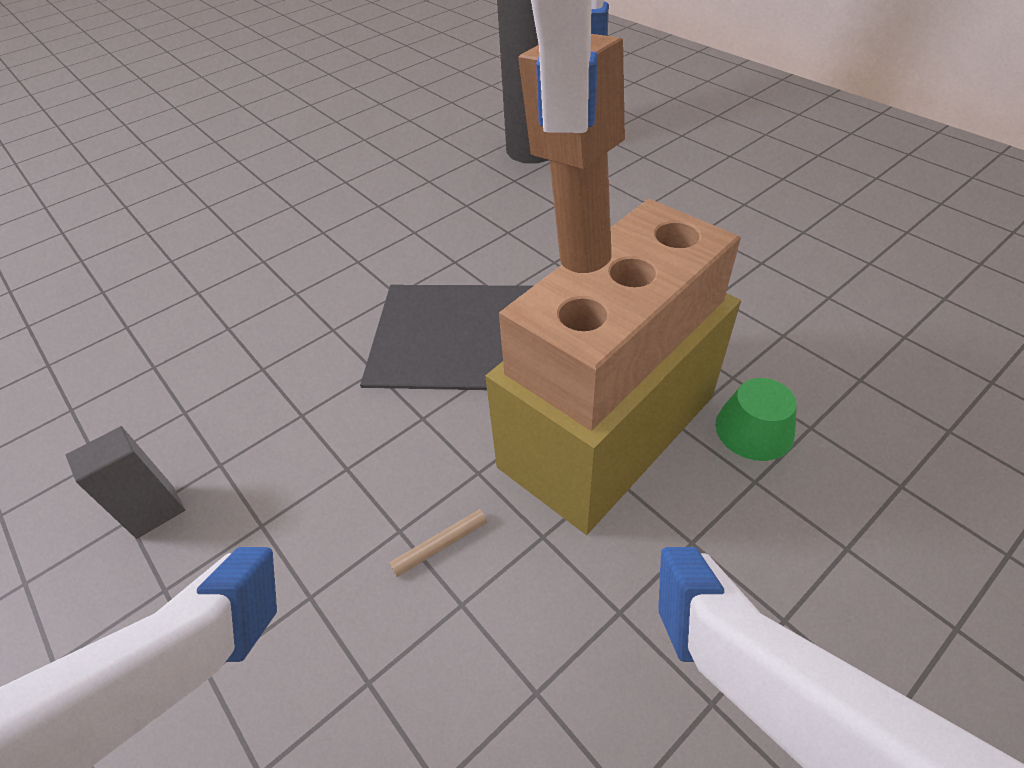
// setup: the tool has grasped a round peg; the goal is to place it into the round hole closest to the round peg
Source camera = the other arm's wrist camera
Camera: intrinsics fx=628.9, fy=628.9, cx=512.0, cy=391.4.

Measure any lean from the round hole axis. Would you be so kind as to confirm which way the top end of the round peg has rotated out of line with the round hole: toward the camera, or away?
Away
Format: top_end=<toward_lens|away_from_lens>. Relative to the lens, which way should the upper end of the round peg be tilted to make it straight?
top_end=toward_lens
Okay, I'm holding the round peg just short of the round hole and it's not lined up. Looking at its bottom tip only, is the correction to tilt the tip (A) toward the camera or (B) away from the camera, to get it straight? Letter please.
B
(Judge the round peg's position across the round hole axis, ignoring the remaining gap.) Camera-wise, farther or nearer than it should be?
Farther
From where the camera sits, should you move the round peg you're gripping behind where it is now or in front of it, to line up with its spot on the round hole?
In front
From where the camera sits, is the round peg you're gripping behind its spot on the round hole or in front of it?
Behind
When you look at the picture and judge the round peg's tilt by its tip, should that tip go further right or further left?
The tip should go further left.
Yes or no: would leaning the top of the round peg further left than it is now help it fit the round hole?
no
